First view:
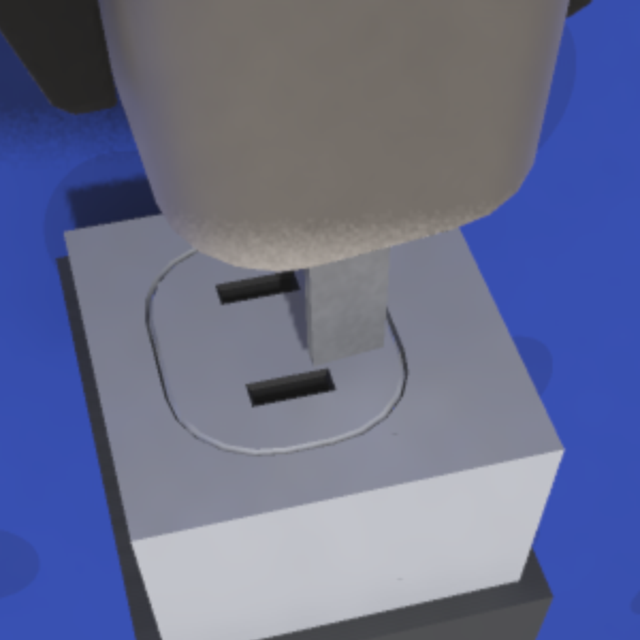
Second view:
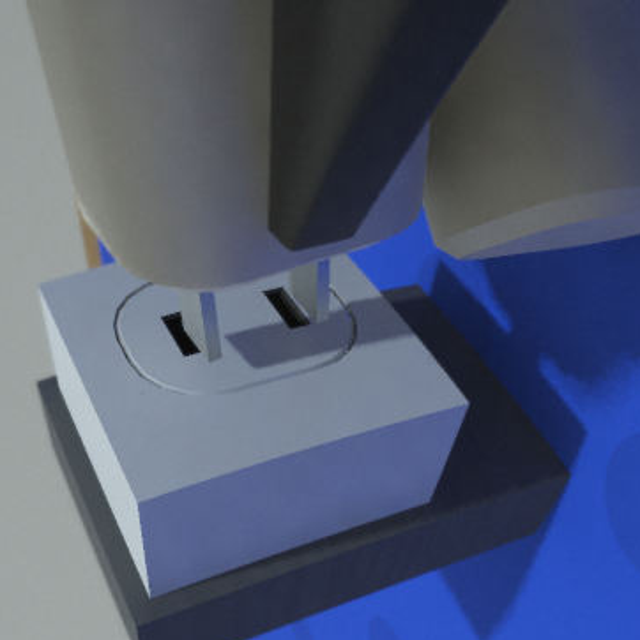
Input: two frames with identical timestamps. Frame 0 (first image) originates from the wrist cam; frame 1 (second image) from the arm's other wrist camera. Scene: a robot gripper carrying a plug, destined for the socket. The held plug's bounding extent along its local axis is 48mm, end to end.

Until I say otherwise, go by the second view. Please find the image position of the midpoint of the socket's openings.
(235, 319)

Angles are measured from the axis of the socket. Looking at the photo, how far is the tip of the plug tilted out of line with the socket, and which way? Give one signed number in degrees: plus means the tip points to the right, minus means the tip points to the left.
6°

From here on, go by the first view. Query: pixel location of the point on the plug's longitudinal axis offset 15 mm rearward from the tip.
(319, 129)

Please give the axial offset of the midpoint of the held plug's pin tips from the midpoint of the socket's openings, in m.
0.003

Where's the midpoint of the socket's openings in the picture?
(273, 335)

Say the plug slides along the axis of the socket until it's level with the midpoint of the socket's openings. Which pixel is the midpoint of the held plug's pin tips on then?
(323, 323)

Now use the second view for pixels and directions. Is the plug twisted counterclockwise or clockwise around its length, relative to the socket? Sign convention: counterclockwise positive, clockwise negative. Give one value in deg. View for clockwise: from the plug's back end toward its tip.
3

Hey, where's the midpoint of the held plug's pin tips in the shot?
(256, 325)

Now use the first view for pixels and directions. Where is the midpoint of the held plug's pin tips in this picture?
(323, 297)

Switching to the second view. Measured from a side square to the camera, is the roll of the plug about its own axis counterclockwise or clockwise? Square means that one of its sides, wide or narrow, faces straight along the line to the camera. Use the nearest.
counterclockwise

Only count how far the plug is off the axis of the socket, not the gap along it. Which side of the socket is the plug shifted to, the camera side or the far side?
The camera side, 4 mm.

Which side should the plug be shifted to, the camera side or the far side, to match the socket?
The far side, 4 mm.

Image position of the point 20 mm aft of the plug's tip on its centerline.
(244, 168)

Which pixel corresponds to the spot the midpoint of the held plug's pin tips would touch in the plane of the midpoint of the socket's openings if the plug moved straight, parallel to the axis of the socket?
(255, 344)

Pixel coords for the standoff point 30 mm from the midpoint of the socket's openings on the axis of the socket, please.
(244, 80)
